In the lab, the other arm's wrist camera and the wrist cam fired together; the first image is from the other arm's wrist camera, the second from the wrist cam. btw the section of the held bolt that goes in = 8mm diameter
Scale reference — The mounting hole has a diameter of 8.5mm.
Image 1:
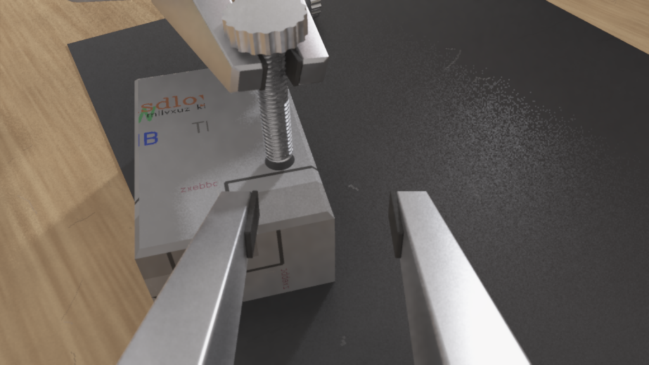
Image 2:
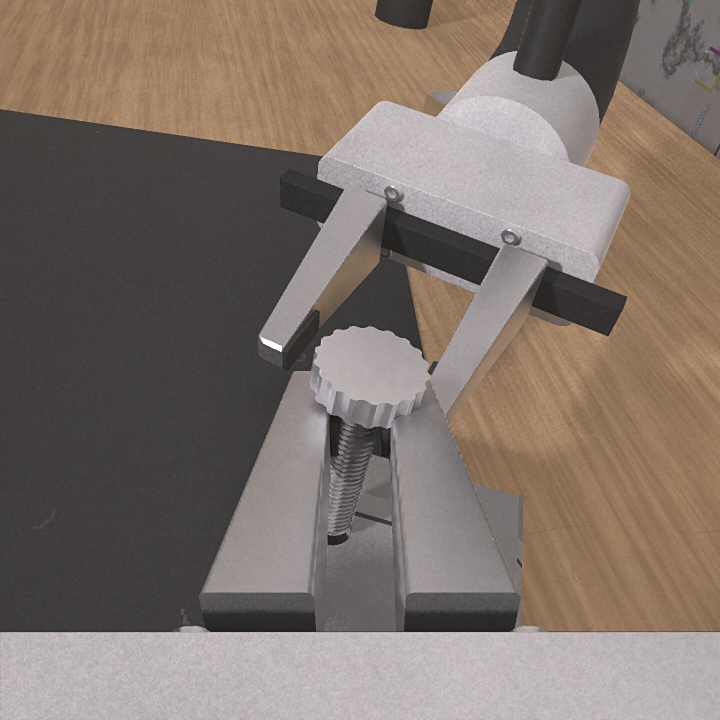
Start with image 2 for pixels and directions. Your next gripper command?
It's lined up and straight, so slide it straight in.
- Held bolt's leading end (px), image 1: (279, 153)
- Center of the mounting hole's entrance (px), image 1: (279, 160)
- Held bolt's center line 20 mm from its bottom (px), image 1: (273, 94)
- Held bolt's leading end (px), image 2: (332, 520)
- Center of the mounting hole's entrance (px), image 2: (331, 527)
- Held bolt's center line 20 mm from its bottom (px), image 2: (349, 454)
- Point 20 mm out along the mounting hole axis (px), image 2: (347, 463)
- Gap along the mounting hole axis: 2.4 mm
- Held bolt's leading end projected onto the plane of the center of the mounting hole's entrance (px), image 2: (330, 527)
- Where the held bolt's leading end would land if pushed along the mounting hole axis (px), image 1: (279, 160)
